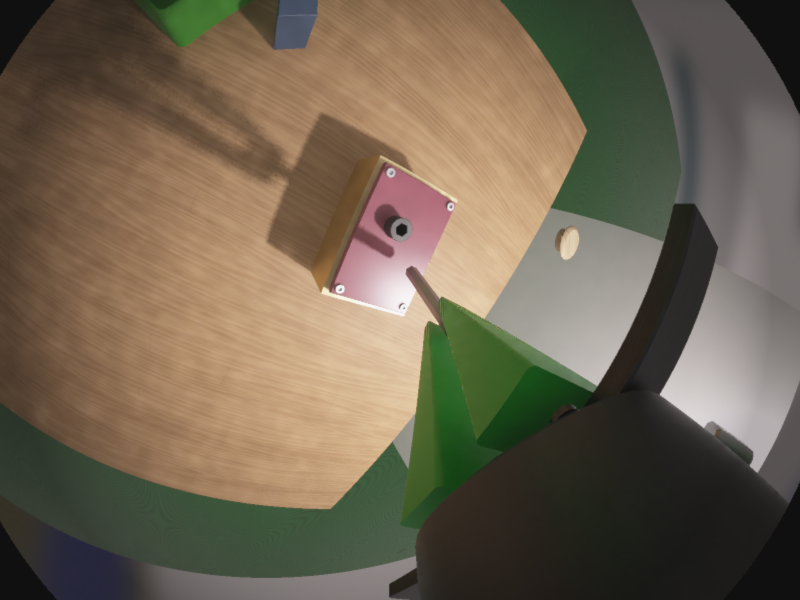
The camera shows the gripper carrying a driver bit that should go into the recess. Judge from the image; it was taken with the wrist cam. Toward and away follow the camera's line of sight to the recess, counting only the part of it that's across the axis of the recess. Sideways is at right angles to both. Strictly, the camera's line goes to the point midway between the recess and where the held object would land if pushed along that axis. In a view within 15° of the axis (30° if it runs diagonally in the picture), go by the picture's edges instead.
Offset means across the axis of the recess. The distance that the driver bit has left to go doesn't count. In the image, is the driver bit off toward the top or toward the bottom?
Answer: Bottom
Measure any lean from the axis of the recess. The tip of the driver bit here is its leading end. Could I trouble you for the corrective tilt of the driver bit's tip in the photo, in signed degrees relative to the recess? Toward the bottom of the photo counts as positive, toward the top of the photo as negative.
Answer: +13°
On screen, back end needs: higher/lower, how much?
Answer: Higher, 13°
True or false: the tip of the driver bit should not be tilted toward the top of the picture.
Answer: True
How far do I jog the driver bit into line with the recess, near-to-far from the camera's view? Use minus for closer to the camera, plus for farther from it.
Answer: -19.6 mm
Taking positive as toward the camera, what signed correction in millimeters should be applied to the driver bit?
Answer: +19.6 mm
